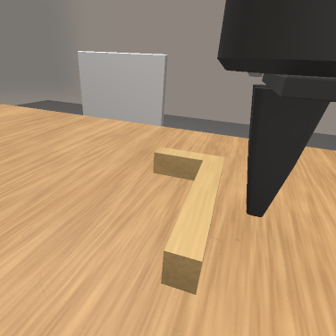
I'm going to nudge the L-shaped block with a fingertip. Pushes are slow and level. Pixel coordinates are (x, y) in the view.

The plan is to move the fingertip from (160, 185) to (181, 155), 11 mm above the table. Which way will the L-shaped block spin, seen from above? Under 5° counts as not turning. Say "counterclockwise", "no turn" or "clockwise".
clockwise
